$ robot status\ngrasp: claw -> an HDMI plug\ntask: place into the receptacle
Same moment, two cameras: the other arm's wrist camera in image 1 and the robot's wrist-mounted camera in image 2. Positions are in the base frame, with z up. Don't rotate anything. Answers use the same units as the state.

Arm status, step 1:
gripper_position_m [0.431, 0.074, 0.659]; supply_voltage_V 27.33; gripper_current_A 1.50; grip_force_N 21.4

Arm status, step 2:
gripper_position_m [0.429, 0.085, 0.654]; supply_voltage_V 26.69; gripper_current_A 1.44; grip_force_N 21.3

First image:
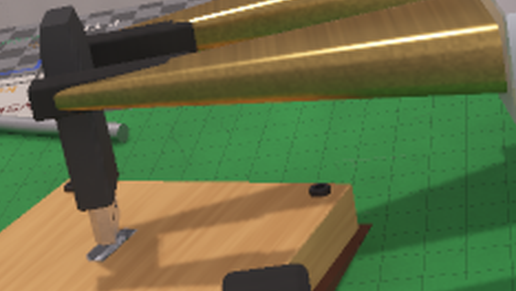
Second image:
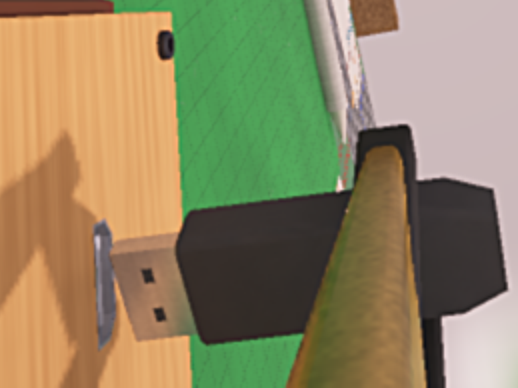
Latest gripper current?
1.44 A

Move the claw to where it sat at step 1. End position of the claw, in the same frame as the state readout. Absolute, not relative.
[0.431, 0.074, 0.659]
